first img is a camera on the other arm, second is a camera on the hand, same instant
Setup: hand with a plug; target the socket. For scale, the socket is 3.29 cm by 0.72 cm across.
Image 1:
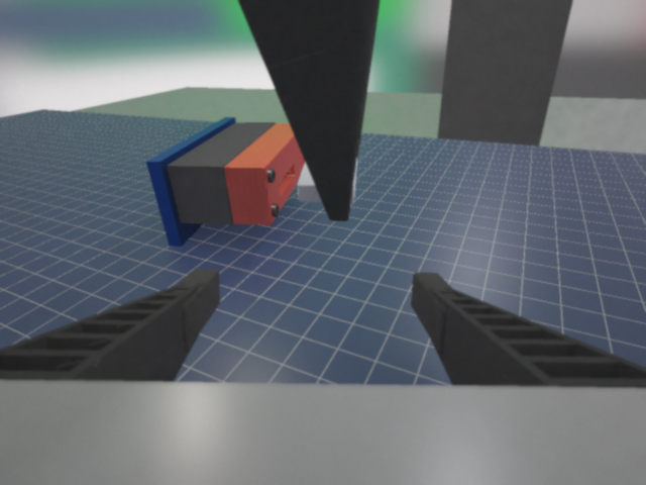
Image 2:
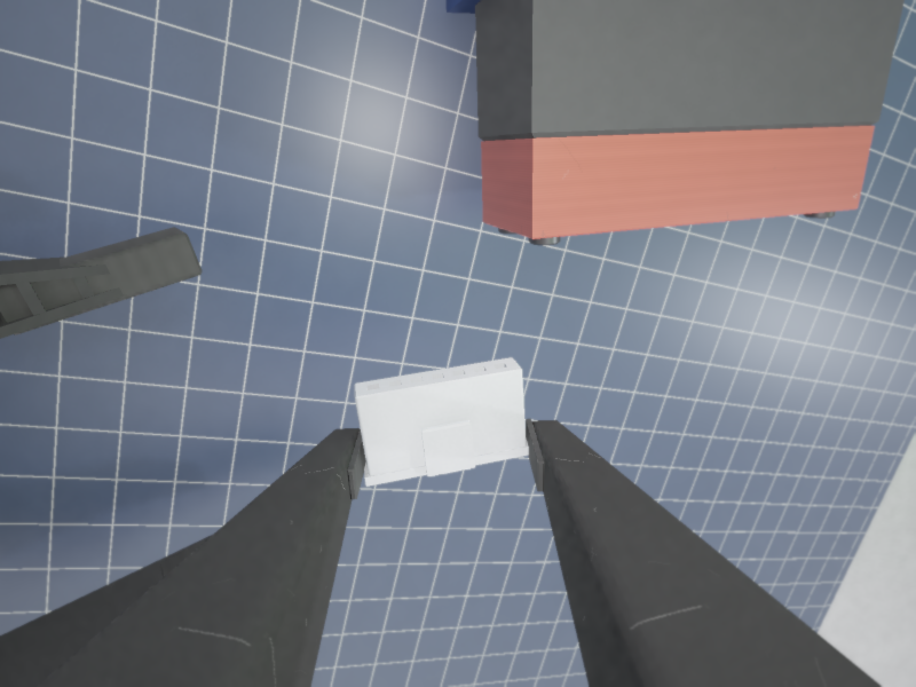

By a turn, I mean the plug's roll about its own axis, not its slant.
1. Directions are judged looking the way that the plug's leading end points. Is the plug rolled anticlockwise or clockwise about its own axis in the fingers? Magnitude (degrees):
10.2° clockwise
